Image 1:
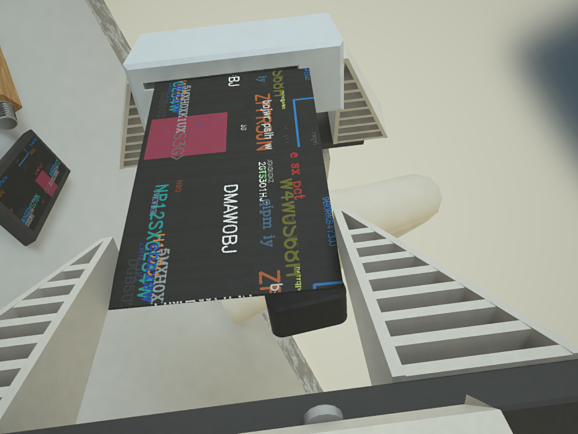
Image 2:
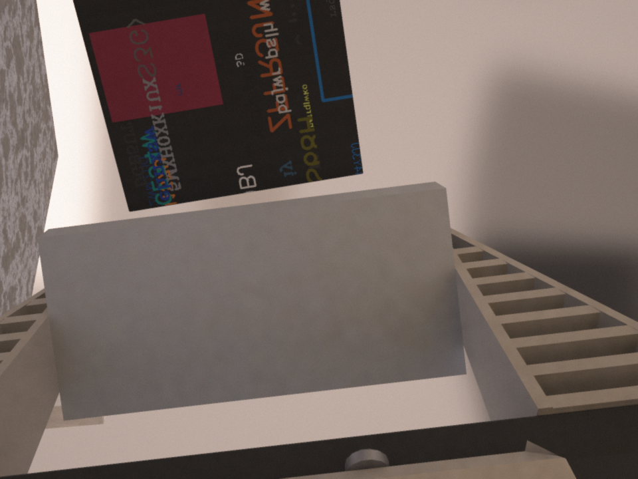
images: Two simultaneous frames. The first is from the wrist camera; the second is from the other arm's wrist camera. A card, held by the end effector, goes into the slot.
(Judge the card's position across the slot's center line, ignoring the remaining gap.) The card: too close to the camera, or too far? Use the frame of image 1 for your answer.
Too close
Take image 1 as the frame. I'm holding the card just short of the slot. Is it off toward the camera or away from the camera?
It's off toward the camera.
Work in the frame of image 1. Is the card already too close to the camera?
Yes
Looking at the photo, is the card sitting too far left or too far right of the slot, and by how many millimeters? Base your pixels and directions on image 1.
Too far right, 3.7 mm
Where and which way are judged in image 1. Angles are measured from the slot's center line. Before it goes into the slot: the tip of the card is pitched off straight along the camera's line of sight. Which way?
Toward the lens
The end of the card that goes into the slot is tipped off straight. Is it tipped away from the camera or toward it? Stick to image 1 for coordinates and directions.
toward
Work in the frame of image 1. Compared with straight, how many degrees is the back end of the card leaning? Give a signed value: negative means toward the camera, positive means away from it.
+13°
